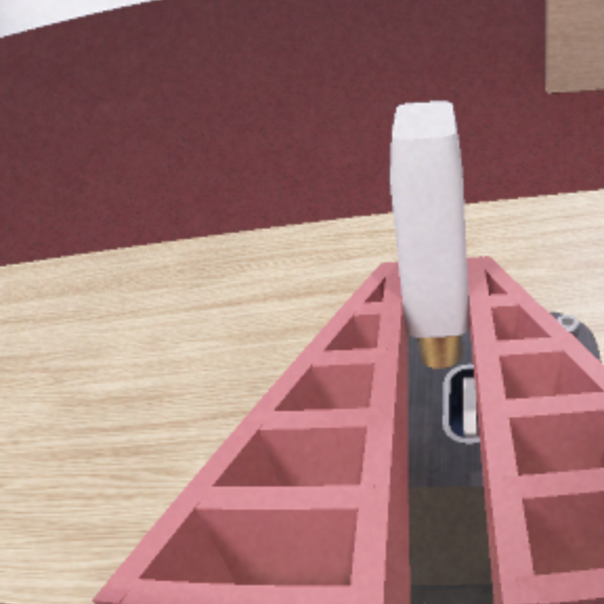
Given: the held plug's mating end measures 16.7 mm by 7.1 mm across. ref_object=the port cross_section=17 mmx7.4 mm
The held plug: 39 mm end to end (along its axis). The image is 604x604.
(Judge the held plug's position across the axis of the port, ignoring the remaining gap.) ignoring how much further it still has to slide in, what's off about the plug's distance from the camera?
it's too far

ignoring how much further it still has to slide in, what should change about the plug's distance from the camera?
make it closer

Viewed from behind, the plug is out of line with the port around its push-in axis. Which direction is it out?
Counterclockwise

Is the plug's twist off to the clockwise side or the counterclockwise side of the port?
counterclockwise

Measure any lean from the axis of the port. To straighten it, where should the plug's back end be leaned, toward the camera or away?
It should be leaned toward the camera.

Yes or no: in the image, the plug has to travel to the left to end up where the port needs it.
No

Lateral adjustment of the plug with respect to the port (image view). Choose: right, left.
Right

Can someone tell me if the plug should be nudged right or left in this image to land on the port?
It should be nudged right.
